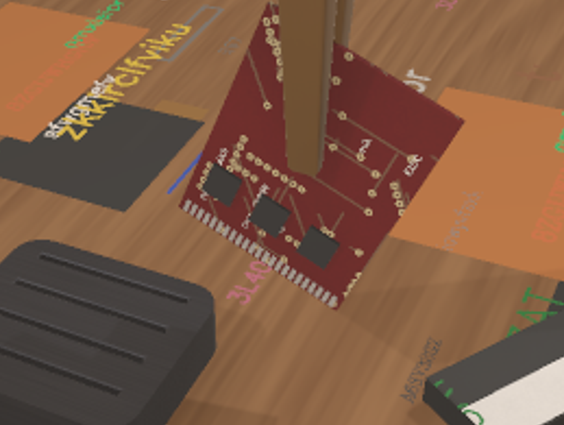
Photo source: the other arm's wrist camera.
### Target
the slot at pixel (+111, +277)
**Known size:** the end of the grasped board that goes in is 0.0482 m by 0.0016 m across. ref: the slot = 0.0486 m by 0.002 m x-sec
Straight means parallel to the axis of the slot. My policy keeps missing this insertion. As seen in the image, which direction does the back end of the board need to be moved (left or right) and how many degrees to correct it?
Left, 21 degrees
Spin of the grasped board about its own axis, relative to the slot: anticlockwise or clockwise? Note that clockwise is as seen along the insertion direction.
clockwise
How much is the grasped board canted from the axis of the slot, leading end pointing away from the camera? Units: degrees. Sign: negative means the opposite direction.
+8
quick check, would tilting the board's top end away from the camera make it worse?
no
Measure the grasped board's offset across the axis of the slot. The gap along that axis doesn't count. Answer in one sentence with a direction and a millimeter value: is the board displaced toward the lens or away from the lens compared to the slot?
It is displaced 19.3 mm toward the lens.
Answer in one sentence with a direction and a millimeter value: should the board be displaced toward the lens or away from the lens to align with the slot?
It should be displaced 19.3 mm away from the lens.
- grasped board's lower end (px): (257, 257)
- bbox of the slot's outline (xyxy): [38, 253, 188, 302]
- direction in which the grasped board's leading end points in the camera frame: [-0.28, 0.61, 0.74]
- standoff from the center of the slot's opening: 19.6 mm
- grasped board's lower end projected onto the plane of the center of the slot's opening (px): (257, 313)
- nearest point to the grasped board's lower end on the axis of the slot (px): (103, 222)
